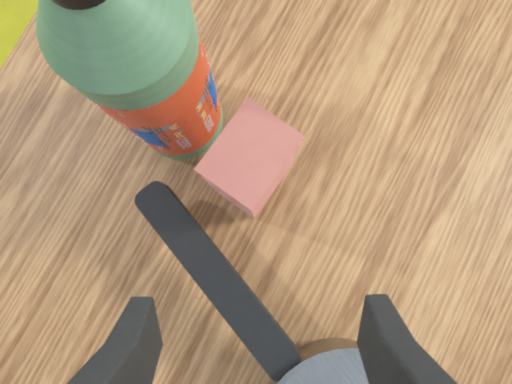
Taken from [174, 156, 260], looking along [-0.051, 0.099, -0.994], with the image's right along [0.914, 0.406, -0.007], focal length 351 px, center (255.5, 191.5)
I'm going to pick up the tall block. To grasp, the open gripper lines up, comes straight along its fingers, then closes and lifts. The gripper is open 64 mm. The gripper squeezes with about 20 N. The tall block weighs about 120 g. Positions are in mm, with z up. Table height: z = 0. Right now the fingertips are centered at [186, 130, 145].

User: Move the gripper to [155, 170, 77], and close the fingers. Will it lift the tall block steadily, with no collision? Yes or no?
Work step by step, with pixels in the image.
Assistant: Open fingertips: [174, 192] and [296, 190]
Their height above the table: 77 mm
Way in: clear.
The fingers overlap it by 27 mm from their tips.
They meet a corner or a slope.
That's too steep for friction to hold.
Answer: No

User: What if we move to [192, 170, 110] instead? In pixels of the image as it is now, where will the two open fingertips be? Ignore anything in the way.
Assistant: [234, 217] and [385, 215]

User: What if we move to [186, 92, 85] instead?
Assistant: [159, 365] and [293, 364]
